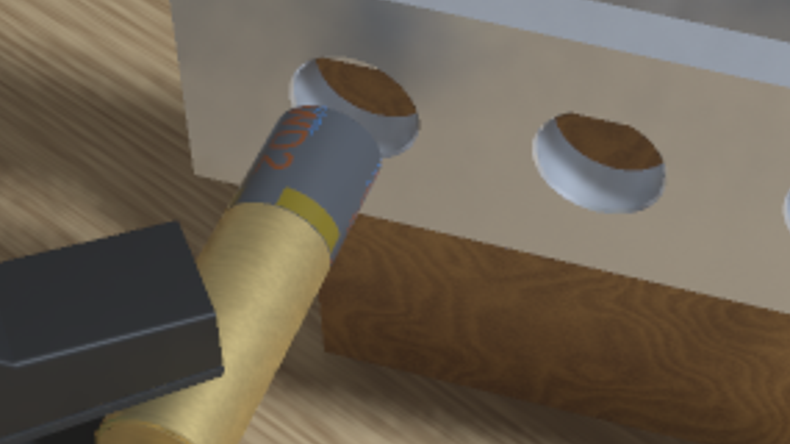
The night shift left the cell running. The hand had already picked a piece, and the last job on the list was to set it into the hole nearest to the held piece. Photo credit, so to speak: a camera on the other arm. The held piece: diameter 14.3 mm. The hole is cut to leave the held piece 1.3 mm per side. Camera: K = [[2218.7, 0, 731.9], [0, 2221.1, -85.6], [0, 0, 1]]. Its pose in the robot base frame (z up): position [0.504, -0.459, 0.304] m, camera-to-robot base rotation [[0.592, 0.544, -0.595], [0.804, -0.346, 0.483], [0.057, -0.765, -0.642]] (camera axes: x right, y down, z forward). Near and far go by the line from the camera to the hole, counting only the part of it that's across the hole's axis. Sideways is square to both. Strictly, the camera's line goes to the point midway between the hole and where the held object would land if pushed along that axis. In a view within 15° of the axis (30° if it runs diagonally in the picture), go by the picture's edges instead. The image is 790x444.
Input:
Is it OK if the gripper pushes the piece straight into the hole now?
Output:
Yes. It's lined up and straight, so guide it straight in.

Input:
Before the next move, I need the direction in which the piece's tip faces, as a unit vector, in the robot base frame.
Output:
[-0.64, 0.77, 0.00]

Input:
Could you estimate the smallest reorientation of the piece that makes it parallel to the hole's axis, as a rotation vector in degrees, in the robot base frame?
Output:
[0, 0, 0]

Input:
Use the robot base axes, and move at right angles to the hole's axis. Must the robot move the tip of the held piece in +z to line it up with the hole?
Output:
No

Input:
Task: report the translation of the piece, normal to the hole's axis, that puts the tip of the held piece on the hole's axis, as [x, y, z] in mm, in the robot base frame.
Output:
[0.1, 0.1, -1.0]
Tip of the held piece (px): [329, 145]
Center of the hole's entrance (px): [354, 108]
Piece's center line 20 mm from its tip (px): [265, 261]
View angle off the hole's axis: 50 degrees
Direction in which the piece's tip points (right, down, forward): [0.24, -0.61, 0.75]
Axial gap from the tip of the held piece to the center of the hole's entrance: 0.008 m
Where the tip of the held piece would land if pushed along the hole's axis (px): [352, 102]
